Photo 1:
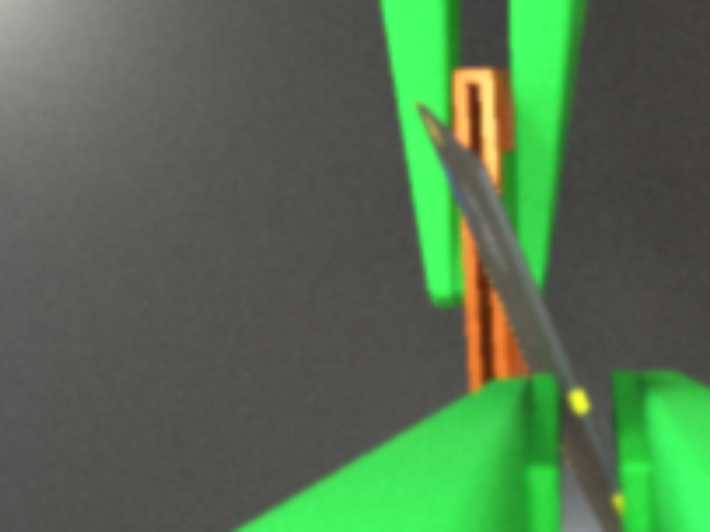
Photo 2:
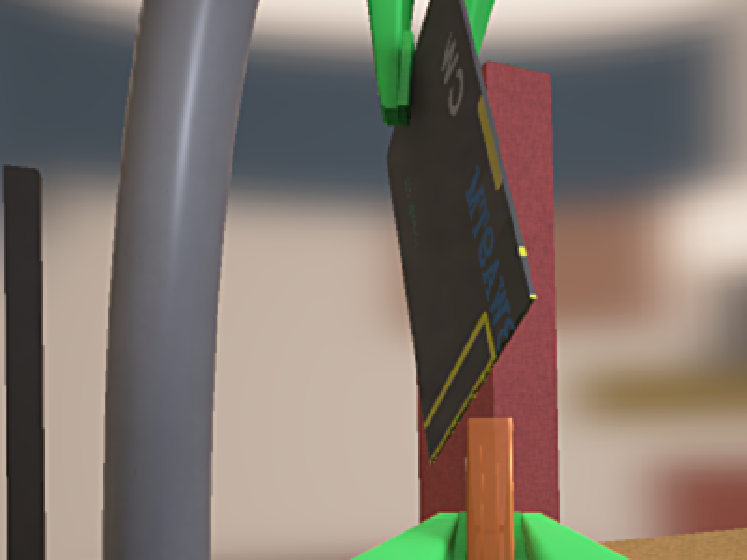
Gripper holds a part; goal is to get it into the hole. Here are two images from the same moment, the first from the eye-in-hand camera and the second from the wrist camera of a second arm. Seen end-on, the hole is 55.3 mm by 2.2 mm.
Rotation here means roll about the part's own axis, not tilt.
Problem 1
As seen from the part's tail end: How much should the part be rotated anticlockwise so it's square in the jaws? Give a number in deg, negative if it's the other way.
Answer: -20
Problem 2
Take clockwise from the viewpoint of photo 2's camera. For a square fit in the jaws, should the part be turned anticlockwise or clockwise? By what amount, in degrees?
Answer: 20° anticlockwise
